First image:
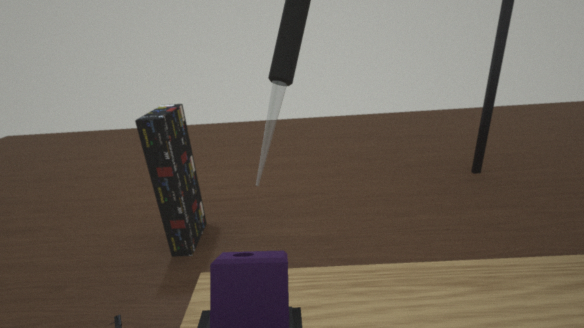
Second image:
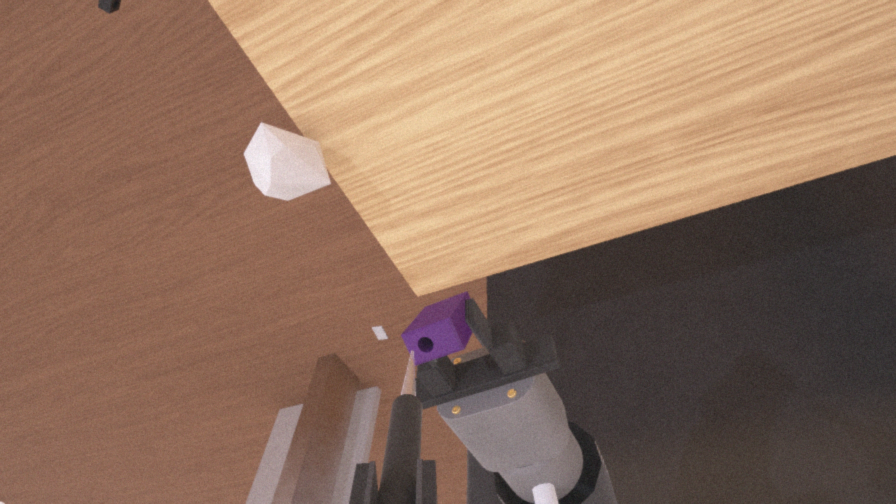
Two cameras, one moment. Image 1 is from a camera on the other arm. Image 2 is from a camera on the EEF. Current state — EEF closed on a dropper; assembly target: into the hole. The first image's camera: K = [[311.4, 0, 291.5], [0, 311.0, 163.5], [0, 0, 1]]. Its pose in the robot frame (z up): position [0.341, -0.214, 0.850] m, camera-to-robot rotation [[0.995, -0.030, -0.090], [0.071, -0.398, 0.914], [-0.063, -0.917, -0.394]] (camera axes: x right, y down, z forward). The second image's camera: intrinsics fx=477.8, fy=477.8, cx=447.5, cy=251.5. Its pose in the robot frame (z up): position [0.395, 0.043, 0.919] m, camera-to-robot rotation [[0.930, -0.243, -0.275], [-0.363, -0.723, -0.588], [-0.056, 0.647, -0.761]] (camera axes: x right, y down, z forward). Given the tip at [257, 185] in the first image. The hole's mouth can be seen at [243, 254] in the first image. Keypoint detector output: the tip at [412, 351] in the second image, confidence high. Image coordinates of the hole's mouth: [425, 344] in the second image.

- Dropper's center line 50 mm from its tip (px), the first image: [283, 67]
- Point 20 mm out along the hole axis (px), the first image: [243, 201]
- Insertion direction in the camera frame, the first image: [0.02, 0.99, -0.10]
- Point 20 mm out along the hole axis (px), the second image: [413, 362]
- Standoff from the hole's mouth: 26.5 mm
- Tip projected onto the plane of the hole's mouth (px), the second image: [428, 329]
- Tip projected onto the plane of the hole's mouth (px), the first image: [257, 251]
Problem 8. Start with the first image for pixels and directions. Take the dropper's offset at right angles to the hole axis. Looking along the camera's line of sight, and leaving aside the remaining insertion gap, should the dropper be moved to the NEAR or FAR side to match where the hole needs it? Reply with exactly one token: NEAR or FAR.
NEAR
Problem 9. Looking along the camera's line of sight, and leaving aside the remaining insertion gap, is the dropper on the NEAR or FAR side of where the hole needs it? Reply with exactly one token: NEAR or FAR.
FAR
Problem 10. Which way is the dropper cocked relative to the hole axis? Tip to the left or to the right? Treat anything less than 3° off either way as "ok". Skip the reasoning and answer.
Left
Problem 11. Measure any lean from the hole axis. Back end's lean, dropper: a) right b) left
a
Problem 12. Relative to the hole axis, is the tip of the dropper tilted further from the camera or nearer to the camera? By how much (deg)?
Further, 8°
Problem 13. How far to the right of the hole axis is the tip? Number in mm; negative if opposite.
5.6
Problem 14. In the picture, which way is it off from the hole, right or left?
right
